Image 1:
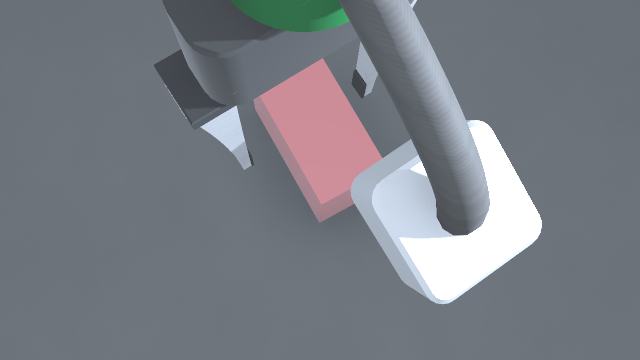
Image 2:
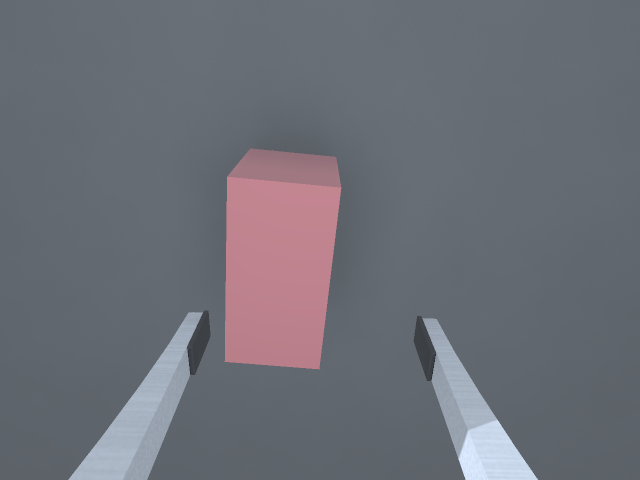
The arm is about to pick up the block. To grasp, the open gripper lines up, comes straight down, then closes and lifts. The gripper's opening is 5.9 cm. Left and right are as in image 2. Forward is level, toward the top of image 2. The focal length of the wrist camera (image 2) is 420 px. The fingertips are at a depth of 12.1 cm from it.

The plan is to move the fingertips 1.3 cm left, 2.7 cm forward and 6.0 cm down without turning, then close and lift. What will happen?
It's held firmly, and lifts cleanly.

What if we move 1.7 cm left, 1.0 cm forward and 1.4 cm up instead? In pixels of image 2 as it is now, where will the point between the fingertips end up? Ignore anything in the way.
(242, 325)

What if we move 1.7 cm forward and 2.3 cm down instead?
(313, 240)
